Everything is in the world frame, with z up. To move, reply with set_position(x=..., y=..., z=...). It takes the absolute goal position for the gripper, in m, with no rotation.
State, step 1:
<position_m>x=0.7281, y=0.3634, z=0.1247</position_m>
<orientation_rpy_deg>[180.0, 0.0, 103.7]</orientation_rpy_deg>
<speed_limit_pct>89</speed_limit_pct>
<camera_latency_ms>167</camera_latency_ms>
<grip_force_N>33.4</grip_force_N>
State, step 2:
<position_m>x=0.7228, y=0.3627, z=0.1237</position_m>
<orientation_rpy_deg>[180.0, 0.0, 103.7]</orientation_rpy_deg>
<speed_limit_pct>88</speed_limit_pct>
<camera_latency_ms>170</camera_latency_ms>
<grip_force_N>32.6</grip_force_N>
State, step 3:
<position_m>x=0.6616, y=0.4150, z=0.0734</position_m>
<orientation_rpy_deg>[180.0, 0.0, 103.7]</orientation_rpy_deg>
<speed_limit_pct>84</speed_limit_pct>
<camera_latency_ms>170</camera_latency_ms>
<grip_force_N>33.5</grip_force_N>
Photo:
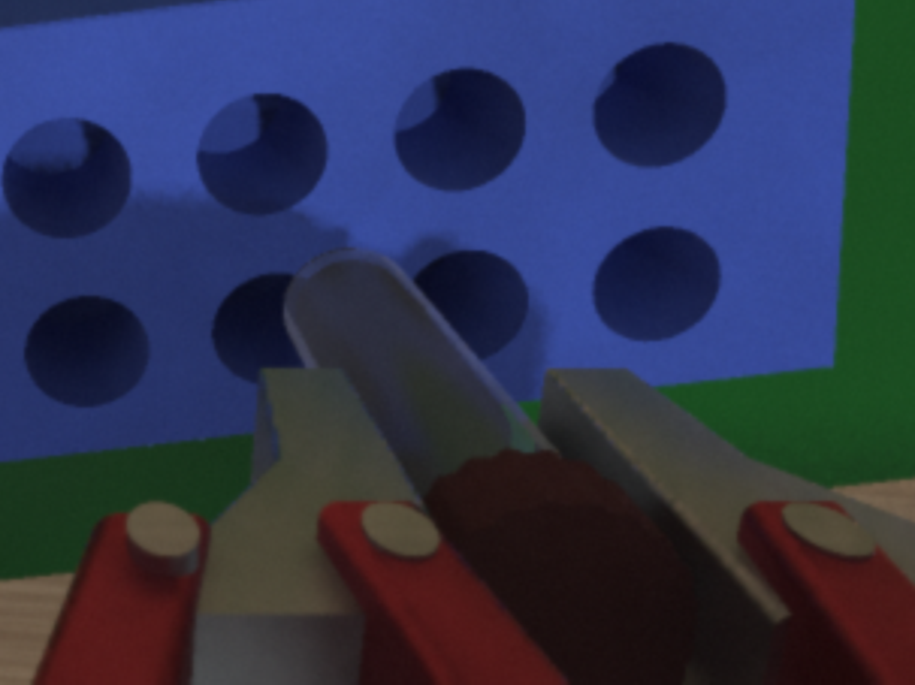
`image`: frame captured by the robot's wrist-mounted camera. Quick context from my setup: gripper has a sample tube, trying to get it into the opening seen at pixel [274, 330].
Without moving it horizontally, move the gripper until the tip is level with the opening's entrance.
set_position(x=0.6616, y=0.4150, z=0.0540)
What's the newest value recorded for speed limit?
84%
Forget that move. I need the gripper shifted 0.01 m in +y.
set_position(x=0.6616, y=0.4250, z=0.0734)
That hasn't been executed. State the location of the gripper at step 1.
x=0.7281, y=0.3634, z=0.1247
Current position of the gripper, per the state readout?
x=0.6616, y=0.4150, z=0.0734
